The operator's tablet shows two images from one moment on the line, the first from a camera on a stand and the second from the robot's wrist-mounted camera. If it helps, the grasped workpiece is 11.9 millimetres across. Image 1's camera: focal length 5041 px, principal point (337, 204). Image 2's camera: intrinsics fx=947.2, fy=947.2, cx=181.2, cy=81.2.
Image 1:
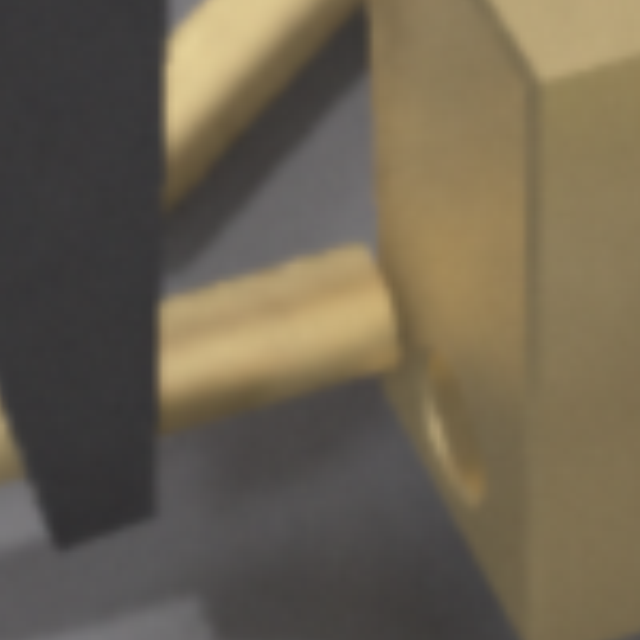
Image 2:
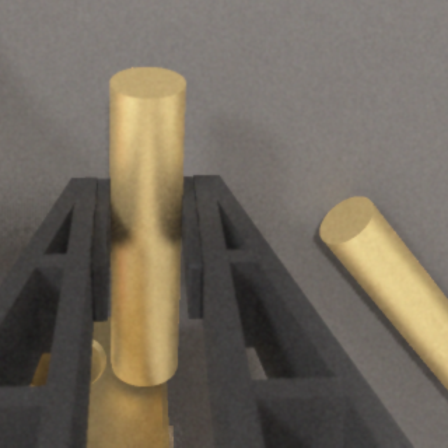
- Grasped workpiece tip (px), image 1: (376, 304)
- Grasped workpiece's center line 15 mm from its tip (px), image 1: (221, 350)
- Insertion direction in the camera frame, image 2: [0.00, 0.89, 0.45]

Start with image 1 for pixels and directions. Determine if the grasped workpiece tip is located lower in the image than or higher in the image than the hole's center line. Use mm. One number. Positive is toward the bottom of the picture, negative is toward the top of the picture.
-12.4

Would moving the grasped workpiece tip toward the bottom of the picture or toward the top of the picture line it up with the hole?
Down
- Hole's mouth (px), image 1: (450, 425)
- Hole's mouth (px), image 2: (63, 362)
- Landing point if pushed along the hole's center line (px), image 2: (144, 368)

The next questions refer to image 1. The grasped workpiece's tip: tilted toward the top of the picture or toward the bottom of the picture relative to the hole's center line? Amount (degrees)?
0°
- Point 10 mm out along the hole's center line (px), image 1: (346, 456)
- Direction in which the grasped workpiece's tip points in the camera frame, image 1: [0.94, -0.28, 0.20]
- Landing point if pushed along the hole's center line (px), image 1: (389, 300)
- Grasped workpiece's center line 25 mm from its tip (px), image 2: (146, 247)

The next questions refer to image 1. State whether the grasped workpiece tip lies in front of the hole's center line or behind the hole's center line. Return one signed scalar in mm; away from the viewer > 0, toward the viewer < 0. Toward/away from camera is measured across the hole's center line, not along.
8.2

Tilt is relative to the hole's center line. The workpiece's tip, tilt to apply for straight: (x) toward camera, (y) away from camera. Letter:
y
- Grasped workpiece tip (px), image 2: (144, 363)
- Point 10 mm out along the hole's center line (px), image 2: (60, 319)
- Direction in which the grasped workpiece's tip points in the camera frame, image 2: [-0.03, 0.91, 0.42]

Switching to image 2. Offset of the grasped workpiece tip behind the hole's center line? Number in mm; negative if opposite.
-3.1
